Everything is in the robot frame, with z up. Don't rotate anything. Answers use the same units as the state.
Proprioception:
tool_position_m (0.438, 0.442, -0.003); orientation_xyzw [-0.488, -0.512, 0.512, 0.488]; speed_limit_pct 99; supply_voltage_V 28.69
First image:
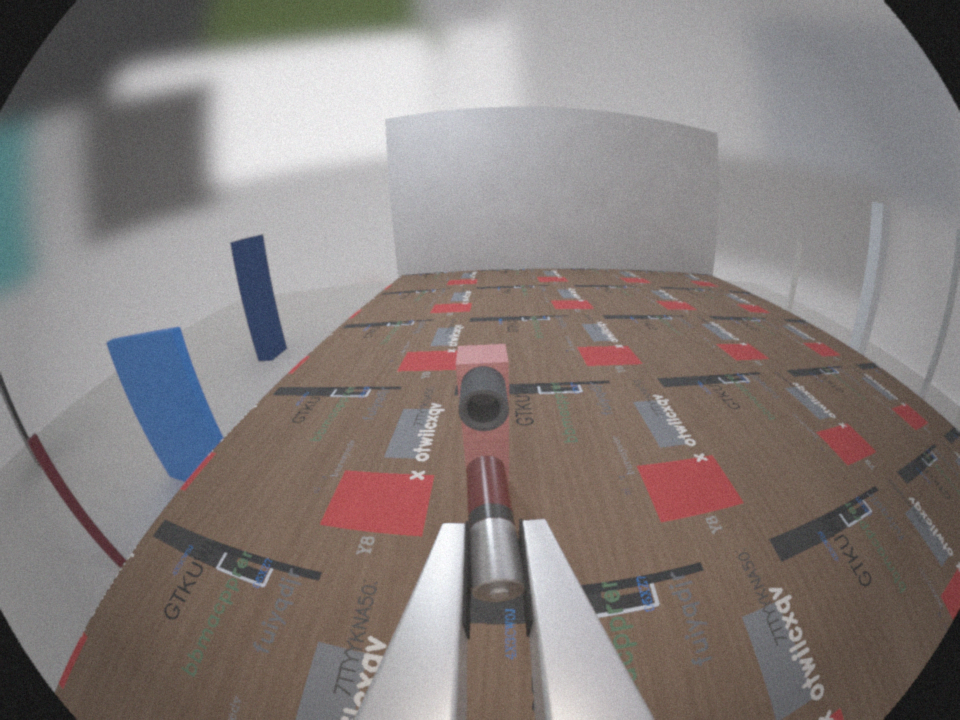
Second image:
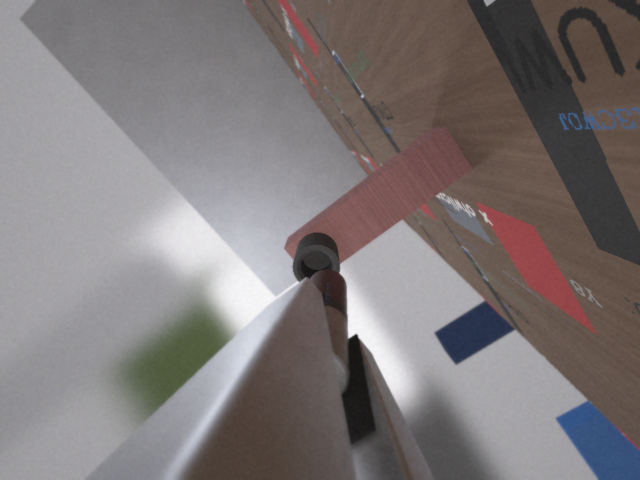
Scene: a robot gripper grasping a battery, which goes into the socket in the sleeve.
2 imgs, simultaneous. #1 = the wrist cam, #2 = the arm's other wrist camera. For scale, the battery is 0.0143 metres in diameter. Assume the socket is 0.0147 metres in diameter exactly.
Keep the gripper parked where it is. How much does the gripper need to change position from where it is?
(0.000, 0.000, 0.000)
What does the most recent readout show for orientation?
[-0.488, -0.512, 0.512, 0.488]
